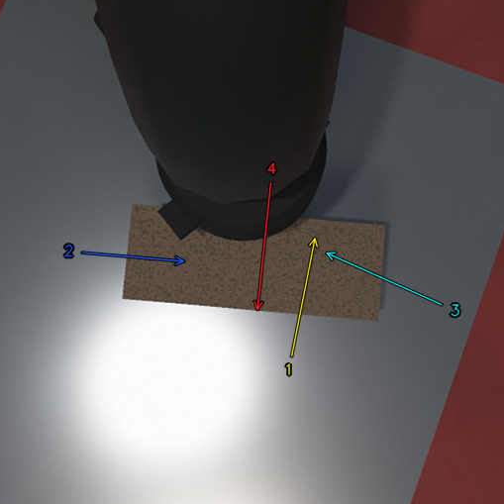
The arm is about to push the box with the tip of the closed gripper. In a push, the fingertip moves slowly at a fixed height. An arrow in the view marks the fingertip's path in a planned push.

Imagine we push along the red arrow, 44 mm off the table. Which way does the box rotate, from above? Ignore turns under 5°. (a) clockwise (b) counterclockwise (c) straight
a
